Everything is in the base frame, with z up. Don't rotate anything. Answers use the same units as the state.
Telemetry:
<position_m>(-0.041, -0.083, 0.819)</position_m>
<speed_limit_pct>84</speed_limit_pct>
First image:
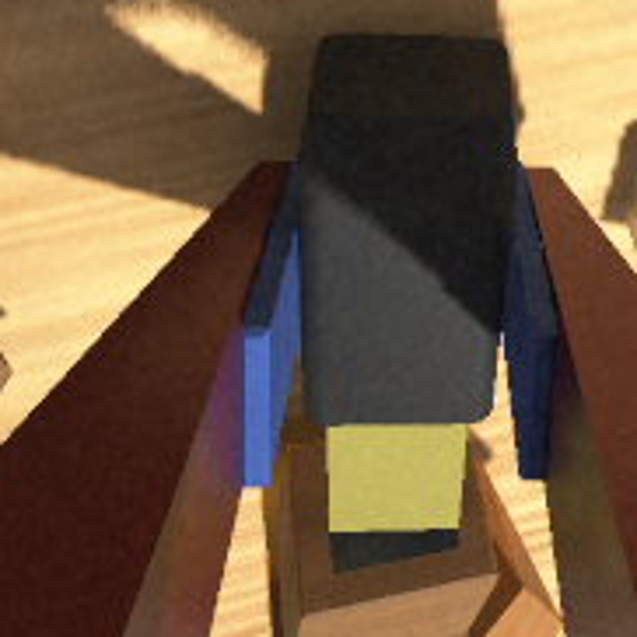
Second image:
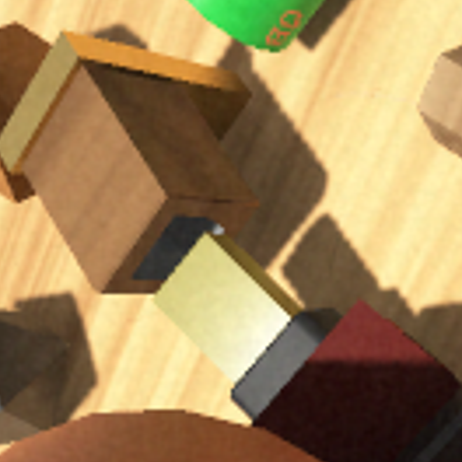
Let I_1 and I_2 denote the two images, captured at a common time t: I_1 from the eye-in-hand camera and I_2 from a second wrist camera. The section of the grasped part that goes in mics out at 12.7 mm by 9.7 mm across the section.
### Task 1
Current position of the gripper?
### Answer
(-0.041, -0.083, 0.819)
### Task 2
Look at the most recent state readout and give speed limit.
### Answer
84%
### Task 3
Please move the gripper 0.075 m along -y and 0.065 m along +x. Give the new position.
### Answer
(0.024, -0.158, 0.819)
